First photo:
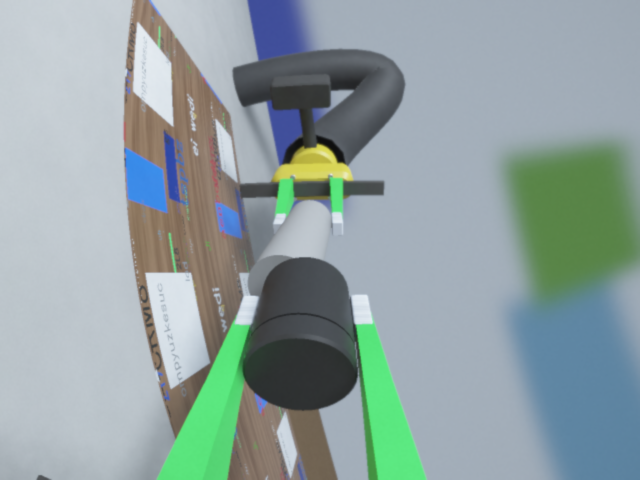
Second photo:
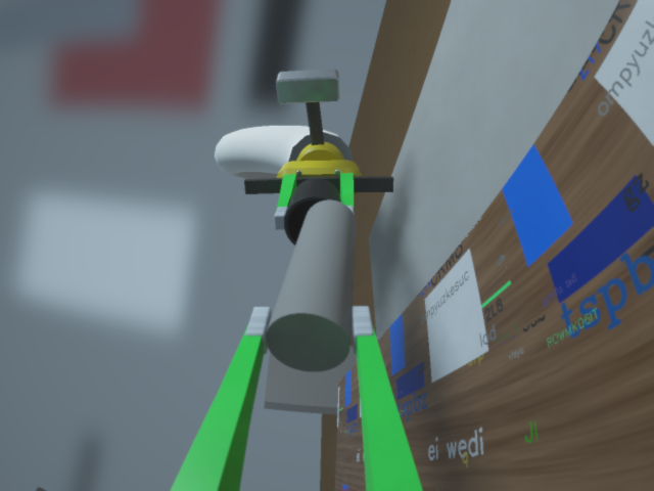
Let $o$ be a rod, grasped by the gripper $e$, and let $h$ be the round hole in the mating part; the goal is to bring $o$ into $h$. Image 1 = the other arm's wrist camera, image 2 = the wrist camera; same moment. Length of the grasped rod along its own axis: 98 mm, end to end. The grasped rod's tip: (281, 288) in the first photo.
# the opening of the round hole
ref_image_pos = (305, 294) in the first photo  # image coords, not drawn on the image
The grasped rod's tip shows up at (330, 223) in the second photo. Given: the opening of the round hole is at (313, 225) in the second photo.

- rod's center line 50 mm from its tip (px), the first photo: (299, 246)
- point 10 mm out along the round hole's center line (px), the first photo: (306, 281)
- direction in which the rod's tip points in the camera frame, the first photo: [-0.09, 0.34, -0.94]
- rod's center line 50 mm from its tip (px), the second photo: (321, 270)
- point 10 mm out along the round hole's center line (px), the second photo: (312, 231)
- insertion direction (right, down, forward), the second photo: [0.01, -0.41, 0.91]
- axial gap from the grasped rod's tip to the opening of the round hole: 2.5 mm
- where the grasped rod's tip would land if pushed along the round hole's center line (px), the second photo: (330, 222)
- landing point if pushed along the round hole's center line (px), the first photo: (281, 291)
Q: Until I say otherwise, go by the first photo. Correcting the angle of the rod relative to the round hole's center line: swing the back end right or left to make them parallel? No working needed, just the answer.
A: left
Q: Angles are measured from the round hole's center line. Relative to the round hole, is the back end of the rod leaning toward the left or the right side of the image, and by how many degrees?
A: Toward the right side, 6 degrees
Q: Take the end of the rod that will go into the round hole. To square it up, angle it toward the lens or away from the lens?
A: Away from the lens
